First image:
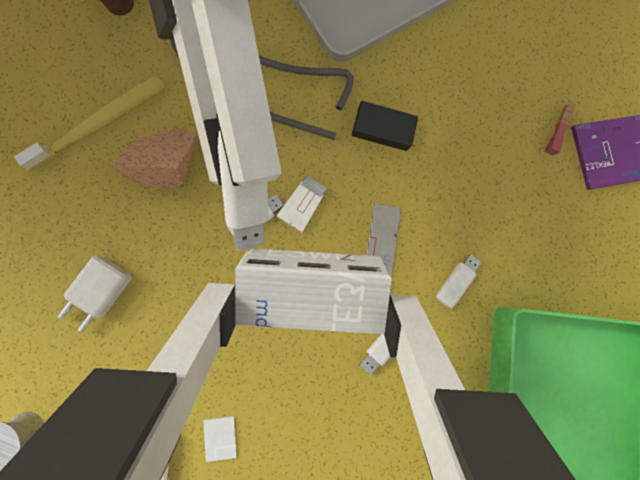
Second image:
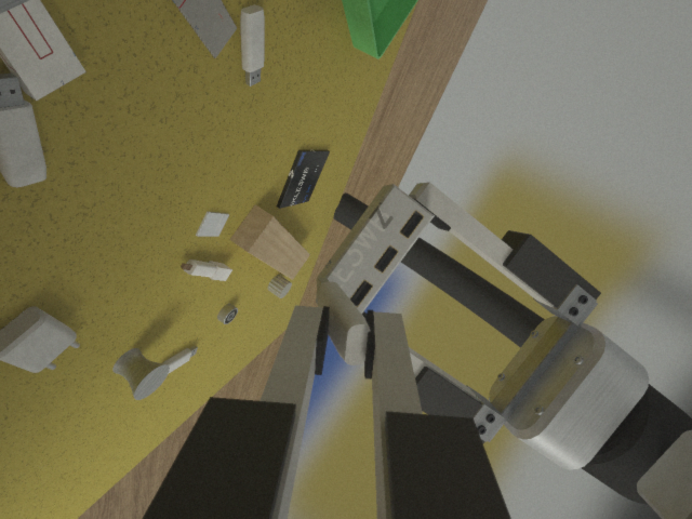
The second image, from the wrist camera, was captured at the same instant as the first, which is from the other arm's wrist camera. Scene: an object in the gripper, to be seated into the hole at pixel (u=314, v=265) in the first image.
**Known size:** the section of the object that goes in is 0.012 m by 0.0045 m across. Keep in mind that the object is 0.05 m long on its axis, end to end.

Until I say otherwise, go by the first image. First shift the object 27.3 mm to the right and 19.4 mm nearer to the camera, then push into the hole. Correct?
Not yet. Tilt the object's rear end 2° to the right and 16° further from the camera, pivoting on its tip. Turn it 33° clockwise, as seen from its rear end. Then make that move, and push it straight in.

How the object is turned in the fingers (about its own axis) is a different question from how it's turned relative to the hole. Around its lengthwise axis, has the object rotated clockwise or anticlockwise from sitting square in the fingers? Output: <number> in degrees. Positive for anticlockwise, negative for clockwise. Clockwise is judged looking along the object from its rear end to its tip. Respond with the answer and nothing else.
-2
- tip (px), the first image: (249, 245)
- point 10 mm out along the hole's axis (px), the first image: (315, 241)
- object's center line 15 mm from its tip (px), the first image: (247, 215)
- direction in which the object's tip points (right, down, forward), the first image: [-0.05, 0.85, 0.53]
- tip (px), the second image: (321, 289)
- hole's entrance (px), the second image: (386, 259)
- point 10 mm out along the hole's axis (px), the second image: (390, 262)
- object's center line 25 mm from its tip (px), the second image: (336, 313)
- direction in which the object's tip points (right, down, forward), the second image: [-0.31, -0.31, 0.90]
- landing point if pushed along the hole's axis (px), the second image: (321, 289)
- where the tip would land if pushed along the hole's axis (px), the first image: (249, 248)
